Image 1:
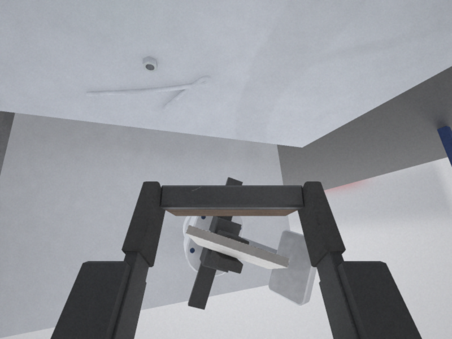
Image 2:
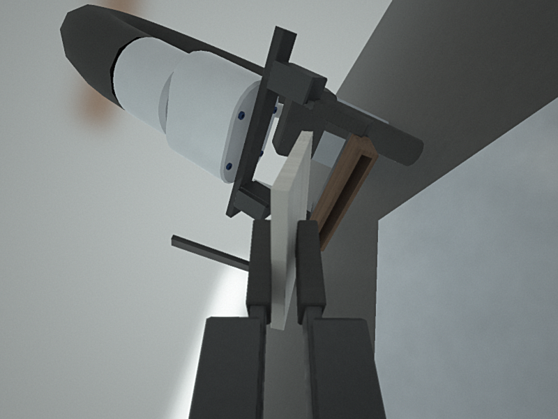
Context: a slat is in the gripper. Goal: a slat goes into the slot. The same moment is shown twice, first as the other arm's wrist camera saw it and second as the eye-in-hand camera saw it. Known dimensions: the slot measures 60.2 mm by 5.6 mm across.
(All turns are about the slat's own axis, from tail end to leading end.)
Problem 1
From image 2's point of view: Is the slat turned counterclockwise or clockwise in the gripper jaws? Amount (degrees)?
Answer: 0.1° clockwise
